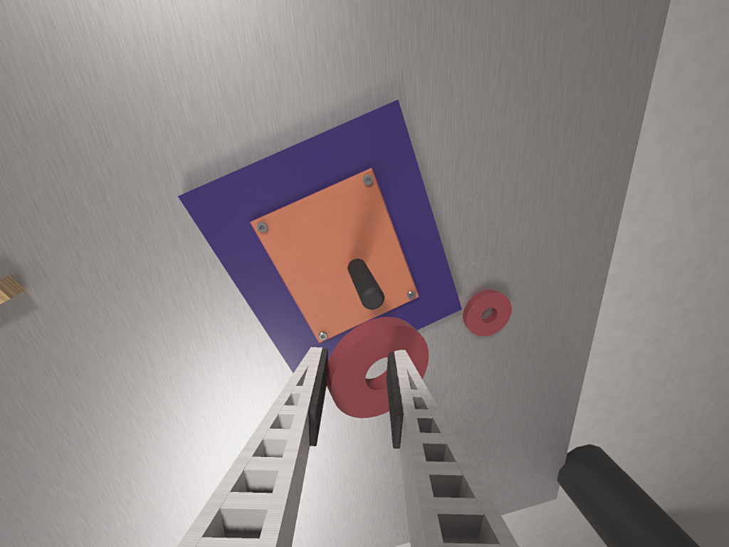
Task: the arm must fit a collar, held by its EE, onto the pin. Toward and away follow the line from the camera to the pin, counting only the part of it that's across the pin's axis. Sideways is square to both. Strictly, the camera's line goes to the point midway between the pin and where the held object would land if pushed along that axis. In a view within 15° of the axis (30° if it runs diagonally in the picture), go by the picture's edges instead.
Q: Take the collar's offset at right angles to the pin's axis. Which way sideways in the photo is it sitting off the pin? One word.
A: left

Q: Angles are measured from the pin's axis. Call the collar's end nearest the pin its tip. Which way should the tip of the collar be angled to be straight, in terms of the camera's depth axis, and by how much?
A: Away from the camera, 6°

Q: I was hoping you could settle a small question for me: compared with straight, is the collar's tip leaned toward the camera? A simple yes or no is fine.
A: Yes

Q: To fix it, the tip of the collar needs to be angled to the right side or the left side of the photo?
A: It needs to be angled to the right side.

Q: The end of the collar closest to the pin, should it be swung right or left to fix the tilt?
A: It should be swung right.
